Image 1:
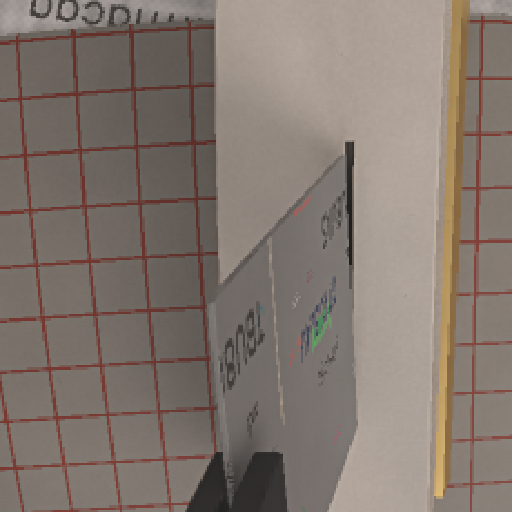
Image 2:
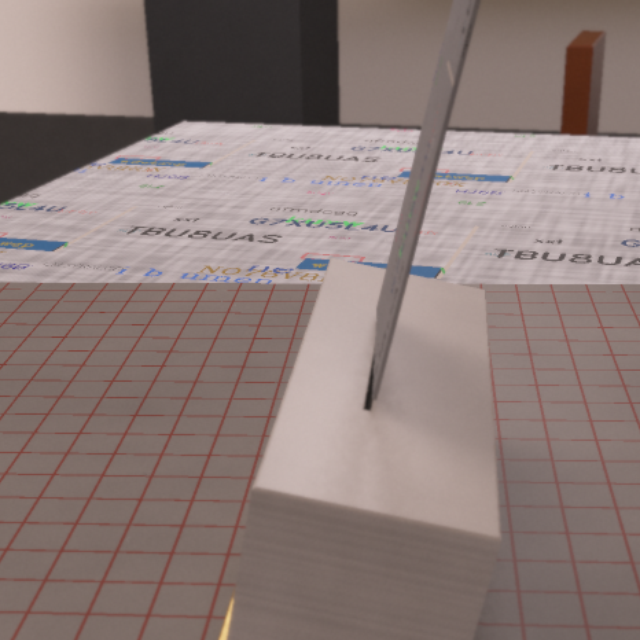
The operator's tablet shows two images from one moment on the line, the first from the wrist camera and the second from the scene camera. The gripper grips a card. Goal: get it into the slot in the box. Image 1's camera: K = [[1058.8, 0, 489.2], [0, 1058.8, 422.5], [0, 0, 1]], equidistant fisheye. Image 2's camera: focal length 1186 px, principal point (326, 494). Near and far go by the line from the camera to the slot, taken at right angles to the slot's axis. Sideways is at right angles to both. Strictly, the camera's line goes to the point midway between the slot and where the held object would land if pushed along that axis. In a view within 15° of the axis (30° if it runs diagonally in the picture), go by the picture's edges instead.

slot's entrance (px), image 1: (348, 283)
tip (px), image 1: (349, 295)
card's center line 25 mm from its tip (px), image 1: (325, 340)
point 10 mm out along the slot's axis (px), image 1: (341, 300)
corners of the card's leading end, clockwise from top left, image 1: (341, 161), (346, 161), (357, 418), (353, 418)
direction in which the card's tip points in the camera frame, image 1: [0.03, -0.42, 0.91]
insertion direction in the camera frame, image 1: [0.00, -0.42, 0.91]
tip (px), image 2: (376, 350)
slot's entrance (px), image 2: (376, 359)
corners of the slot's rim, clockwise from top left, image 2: (380, 317), (386, 319), (371, 409), (364, 407)
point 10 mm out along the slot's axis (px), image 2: (385, 315)
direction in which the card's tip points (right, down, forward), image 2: [-0.21, 0.86, 0.47]
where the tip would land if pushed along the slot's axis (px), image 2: (375, 355)
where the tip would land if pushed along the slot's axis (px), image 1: (350, 293)

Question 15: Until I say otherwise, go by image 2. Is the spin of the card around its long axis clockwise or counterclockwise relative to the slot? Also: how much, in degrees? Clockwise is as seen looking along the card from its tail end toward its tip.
3° counterclockwise

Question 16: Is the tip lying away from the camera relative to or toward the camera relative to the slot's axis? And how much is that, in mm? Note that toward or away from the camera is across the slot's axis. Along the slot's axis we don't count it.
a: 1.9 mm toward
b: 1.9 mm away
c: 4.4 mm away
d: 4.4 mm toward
b
